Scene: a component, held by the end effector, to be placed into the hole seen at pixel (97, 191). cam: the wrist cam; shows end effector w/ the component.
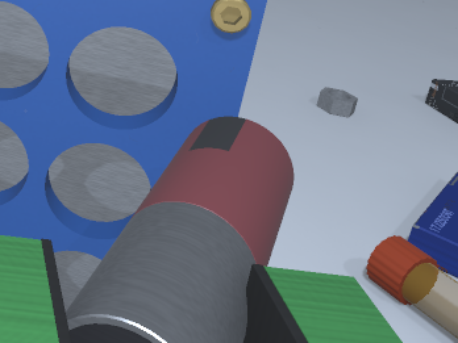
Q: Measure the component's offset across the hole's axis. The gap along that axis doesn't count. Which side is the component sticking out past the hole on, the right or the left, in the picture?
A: right
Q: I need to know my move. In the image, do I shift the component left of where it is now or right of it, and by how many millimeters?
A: Left of it, 24.6 mm
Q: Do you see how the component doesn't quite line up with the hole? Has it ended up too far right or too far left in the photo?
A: It's ended up too far right.
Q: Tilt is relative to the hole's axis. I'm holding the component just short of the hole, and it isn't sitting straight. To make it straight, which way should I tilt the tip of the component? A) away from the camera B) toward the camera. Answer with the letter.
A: B
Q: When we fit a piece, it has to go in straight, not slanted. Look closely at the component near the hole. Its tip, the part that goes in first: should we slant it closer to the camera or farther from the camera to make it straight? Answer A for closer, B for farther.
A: A
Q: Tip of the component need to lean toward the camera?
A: Yes
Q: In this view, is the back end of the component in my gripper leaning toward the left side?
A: Yes
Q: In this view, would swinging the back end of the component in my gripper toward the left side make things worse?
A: Yes
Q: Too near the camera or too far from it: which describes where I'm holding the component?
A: Too near the camera.
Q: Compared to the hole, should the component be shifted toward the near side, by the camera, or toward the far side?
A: Toward the far side, 11.4 mm.
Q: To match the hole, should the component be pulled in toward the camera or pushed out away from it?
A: Pushed out
